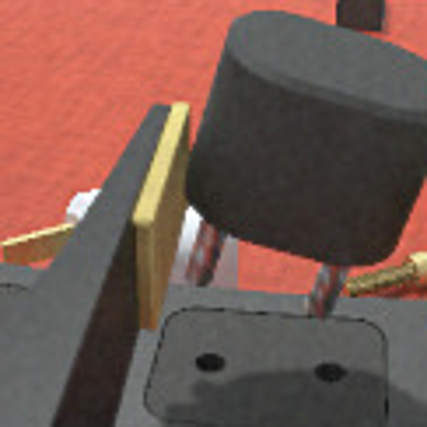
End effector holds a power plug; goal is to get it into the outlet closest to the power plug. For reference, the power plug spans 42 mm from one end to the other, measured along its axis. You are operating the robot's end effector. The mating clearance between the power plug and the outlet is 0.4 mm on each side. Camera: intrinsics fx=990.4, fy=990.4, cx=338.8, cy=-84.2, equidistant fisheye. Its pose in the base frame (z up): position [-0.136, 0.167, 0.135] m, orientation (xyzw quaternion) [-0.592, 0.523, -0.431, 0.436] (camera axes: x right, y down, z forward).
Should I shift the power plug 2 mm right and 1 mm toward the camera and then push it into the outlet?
No. Swing the power plug's top 15° left, pivoting on its tip. Then make that move, and guide it straight in.
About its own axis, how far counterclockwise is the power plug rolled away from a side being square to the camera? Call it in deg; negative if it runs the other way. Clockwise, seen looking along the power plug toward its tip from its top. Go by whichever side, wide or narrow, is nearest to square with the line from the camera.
8
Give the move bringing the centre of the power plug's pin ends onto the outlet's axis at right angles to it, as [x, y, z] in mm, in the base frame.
[-0.2, -2.2, 0.0]
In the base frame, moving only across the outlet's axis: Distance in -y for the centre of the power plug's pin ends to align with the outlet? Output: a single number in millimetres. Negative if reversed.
2
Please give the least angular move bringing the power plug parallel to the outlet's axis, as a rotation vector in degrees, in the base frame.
[-15, -1, 0]
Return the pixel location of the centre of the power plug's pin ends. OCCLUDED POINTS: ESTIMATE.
[257, 297]
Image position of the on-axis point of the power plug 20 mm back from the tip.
[295, 192]
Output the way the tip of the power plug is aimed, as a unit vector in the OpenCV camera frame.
[-0.31, 0.92, 0.24]
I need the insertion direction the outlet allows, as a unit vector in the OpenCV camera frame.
[-0.05, 0.97, 0.25]
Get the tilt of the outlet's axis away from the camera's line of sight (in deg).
49
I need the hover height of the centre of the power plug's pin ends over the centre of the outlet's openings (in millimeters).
14
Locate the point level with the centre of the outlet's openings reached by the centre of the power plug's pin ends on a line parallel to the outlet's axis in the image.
[256, 365]
